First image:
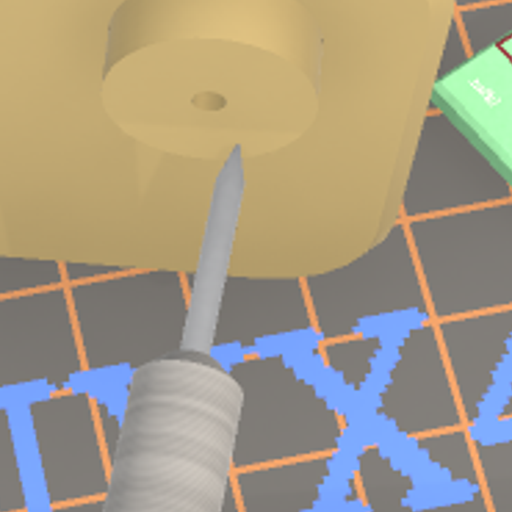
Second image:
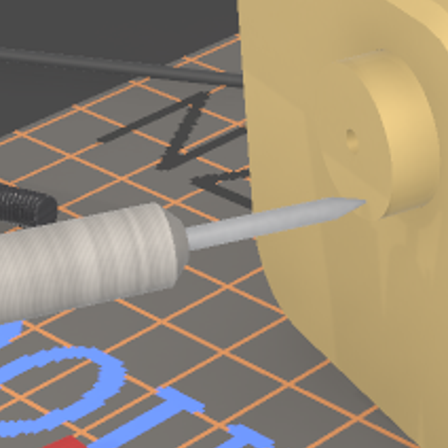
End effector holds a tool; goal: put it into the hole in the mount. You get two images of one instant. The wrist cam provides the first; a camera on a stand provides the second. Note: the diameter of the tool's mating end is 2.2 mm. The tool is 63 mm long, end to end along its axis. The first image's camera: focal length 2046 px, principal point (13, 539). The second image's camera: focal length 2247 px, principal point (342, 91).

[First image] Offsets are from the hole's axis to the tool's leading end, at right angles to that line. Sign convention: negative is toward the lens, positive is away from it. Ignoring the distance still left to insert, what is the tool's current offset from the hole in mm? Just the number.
5.5
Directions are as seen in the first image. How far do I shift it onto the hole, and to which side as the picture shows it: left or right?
2.5 mm to the left
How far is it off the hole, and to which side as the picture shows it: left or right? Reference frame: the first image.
2.5 mm to the right
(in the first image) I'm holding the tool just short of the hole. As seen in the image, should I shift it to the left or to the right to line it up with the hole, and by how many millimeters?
To the left, 2.5 mm
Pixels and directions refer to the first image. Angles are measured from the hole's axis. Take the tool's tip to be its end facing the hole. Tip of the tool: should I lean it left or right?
Left.
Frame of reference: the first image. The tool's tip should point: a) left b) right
a
